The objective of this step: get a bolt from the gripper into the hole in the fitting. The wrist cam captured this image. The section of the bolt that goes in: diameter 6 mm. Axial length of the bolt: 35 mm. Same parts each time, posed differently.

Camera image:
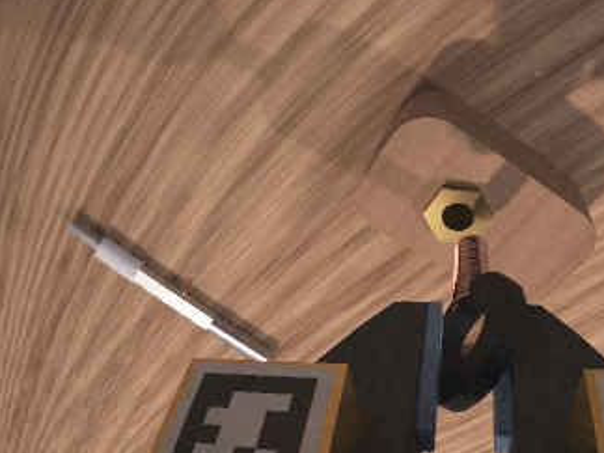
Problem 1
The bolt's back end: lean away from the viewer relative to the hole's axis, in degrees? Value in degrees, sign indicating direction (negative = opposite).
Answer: 0

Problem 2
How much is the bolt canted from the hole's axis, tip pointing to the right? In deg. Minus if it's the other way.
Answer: 0

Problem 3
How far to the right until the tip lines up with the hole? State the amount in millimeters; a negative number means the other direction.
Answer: -2.8

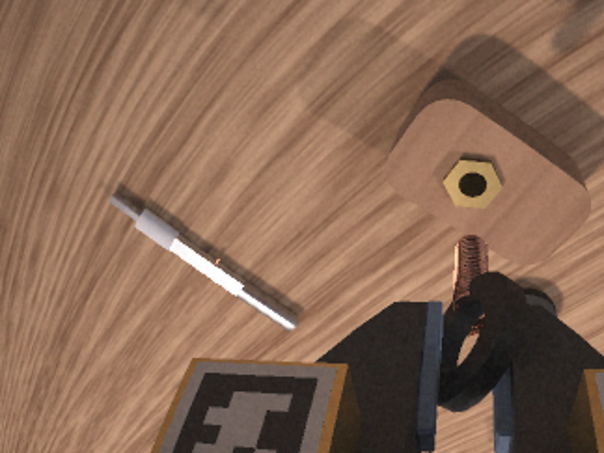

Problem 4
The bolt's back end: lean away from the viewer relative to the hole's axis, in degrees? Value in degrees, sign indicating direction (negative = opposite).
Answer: 0

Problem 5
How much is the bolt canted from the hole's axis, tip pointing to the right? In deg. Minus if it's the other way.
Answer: 0

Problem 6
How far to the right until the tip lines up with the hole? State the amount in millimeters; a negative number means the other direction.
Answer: 0.0

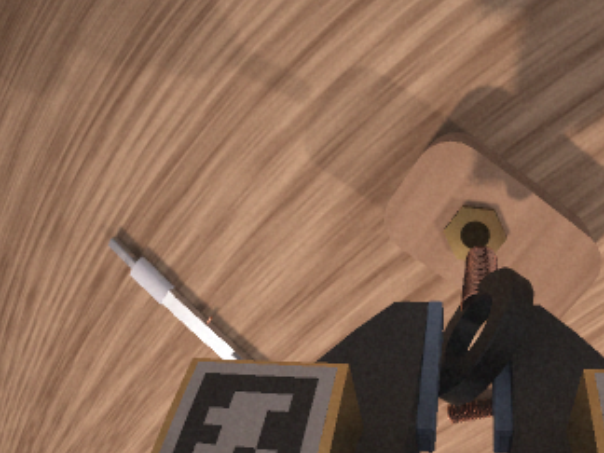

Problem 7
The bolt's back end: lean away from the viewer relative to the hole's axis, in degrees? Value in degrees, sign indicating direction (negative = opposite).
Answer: +7

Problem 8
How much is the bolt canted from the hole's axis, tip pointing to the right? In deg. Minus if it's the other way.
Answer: -1

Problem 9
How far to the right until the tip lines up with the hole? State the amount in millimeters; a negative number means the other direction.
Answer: -1.8

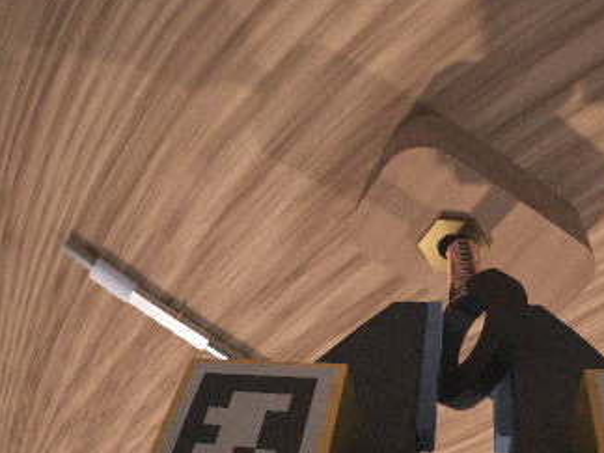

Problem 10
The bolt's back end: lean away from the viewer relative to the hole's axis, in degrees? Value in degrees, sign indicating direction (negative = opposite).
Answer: -3

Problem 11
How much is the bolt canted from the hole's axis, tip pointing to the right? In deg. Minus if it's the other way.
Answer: -4

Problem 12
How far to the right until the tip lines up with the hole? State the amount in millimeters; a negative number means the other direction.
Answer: -1.6

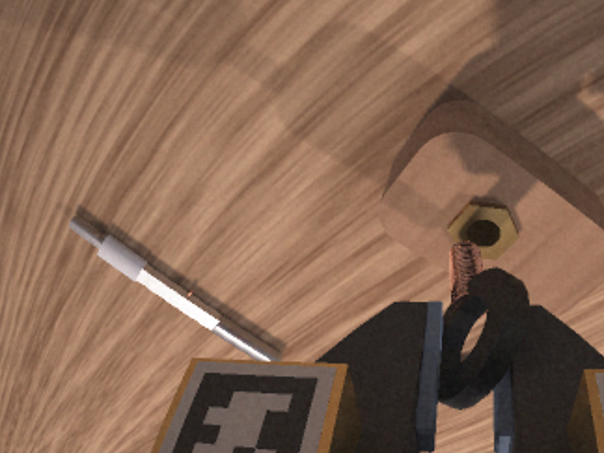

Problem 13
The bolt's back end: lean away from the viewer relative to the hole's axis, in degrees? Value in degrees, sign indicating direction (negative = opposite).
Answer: -7

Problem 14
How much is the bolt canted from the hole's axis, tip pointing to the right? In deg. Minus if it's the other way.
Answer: -4

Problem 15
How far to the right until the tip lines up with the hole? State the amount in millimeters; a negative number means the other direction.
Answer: +3.5

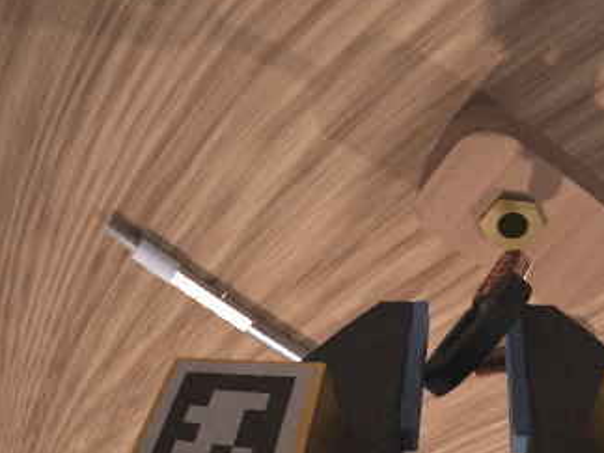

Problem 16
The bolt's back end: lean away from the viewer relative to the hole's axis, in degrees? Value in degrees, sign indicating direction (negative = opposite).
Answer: -12

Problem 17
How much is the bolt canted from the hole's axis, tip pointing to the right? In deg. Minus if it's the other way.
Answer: +17

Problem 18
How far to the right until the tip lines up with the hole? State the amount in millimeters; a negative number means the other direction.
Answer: +0.2
